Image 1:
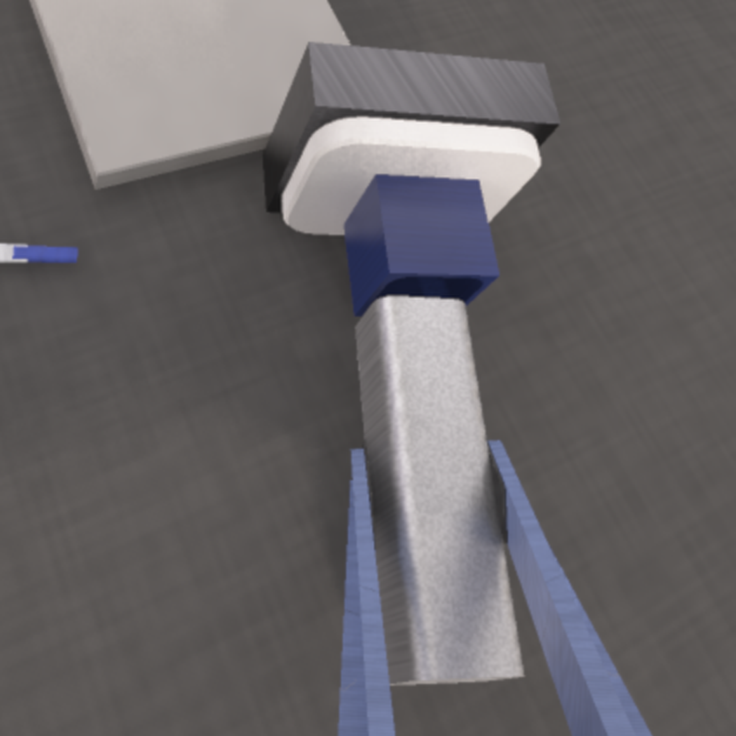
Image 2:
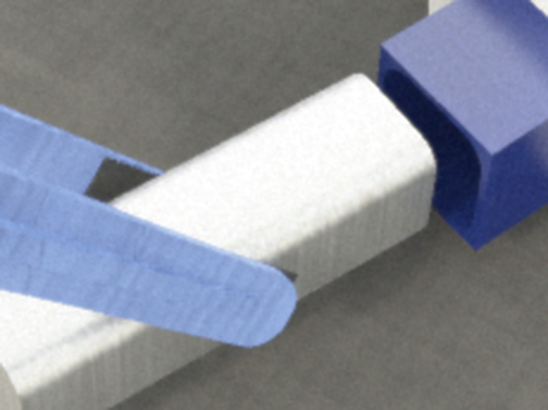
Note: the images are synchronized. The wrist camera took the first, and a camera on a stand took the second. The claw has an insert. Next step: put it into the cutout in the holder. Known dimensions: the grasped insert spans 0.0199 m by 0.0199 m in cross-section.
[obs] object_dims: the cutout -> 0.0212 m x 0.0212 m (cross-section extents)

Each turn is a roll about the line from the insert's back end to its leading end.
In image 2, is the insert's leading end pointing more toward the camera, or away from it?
away
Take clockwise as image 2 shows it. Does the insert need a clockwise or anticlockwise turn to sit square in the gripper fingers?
anticlockwise
